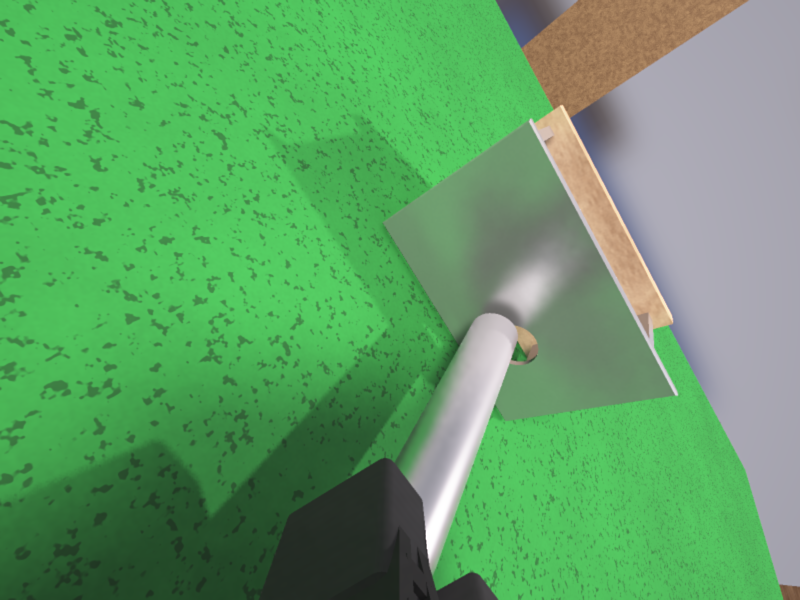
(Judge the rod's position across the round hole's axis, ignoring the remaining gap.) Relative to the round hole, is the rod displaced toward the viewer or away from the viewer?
Toward the viewer
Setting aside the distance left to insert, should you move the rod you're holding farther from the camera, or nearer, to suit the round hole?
Farther
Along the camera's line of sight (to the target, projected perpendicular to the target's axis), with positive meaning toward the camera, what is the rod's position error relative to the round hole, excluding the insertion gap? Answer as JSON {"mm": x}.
{"mm": 3}
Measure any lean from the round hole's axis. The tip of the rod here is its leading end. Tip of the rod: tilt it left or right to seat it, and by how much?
Right by 3°
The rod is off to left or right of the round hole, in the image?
Left
